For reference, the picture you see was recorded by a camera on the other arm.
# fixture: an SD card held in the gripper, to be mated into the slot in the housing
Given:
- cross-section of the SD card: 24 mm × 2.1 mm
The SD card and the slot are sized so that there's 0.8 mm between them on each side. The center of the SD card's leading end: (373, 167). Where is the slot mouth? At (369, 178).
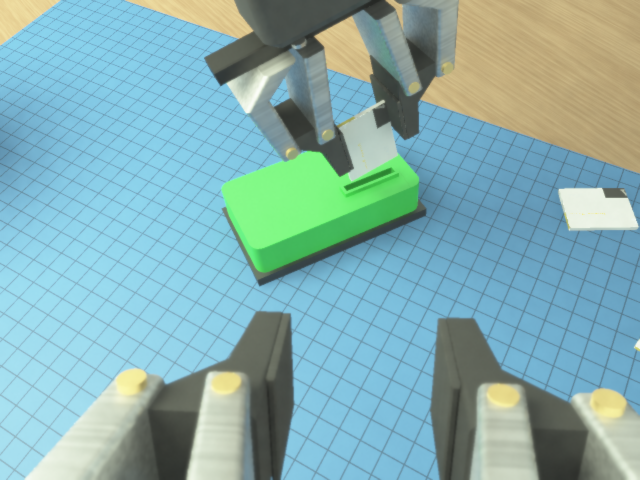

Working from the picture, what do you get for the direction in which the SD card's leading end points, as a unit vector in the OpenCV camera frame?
[0.26, 0.57, 0.78]
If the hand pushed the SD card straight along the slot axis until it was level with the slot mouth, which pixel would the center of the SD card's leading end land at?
(374, 183)
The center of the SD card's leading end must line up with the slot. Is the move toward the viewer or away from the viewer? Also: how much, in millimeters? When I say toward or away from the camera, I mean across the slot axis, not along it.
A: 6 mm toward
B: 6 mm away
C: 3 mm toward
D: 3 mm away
D
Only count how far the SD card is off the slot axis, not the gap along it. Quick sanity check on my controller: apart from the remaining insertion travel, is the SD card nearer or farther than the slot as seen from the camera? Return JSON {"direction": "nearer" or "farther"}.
{"direction": "nearer"}
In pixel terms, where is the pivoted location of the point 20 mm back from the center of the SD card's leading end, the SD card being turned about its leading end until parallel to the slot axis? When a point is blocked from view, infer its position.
(373, 132)
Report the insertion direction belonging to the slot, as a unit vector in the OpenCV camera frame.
[0.08, 0.64, 0.76]
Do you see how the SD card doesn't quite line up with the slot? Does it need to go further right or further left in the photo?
It needs to go further left.
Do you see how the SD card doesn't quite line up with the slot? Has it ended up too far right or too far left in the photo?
It's ended up too far right.
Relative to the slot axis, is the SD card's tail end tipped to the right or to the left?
Left
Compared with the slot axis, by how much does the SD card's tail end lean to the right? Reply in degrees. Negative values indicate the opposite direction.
-10
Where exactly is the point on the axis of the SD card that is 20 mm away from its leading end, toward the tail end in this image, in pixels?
(365, 135)
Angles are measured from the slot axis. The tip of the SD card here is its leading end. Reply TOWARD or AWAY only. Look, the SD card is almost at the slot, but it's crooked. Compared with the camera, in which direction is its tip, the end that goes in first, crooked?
AWAY
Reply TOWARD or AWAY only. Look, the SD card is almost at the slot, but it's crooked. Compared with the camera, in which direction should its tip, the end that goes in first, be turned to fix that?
TOWARD
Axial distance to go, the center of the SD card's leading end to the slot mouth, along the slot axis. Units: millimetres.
10 mm
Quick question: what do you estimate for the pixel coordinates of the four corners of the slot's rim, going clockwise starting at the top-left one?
(343, 186), (391, 167), (395, 171), (346, 191)
